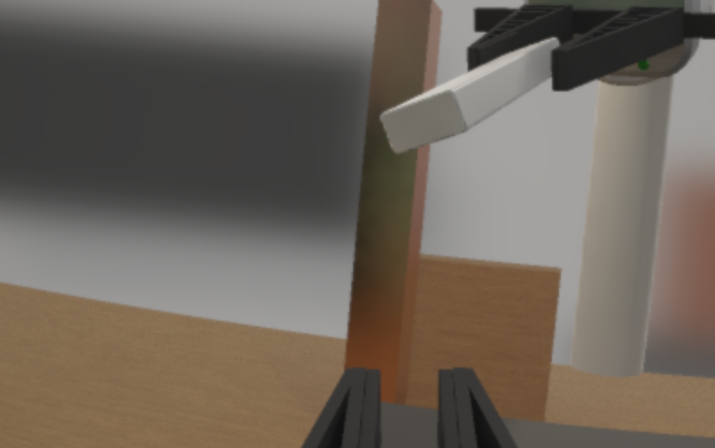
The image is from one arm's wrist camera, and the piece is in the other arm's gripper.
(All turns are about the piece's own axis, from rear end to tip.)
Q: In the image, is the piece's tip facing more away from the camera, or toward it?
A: Toward

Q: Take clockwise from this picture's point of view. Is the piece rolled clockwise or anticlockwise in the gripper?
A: Anticlockwise

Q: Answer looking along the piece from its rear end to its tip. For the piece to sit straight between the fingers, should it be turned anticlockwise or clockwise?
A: Anticlockwise

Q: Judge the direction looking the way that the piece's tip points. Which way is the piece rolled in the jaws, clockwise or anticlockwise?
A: Clockwise

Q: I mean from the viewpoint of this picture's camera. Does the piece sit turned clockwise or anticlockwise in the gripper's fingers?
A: Anticlockwise
